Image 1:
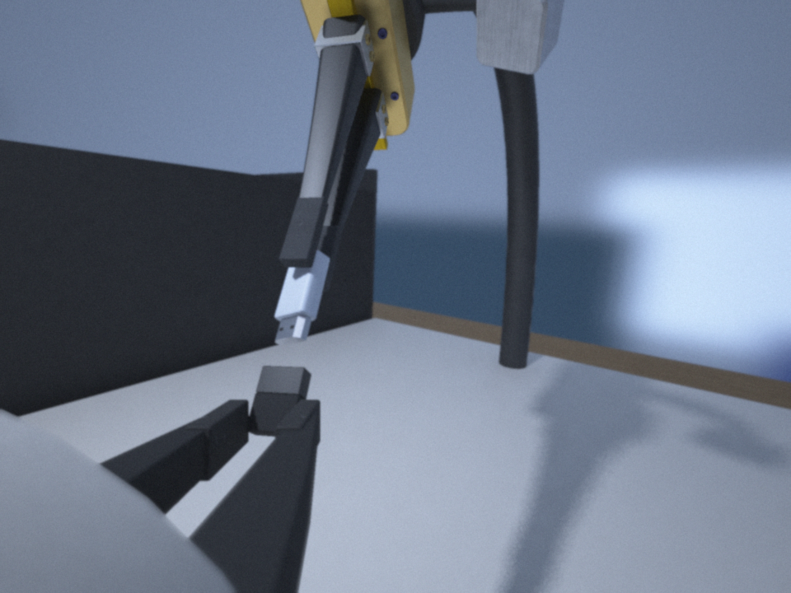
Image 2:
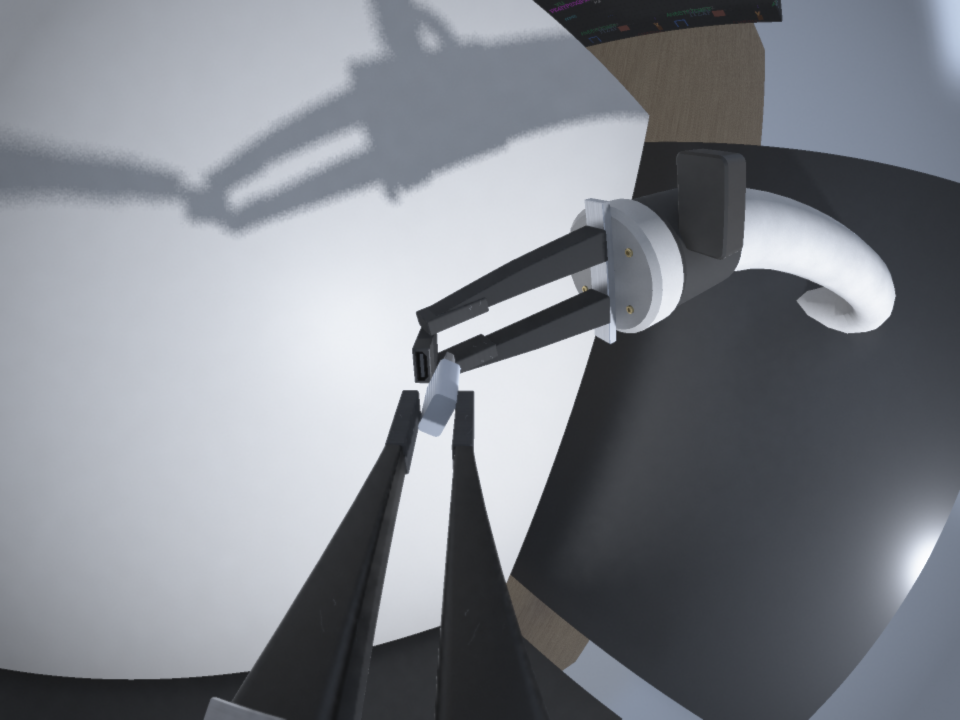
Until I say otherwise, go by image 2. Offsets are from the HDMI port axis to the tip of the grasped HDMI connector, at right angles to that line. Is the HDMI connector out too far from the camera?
No
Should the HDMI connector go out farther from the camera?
Yes
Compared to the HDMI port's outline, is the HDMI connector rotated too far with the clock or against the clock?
with
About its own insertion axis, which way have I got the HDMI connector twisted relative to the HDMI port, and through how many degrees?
Clockwise, through 26.5 degrees.
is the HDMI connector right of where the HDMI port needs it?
yes
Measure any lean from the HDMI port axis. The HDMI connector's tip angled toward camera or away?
away
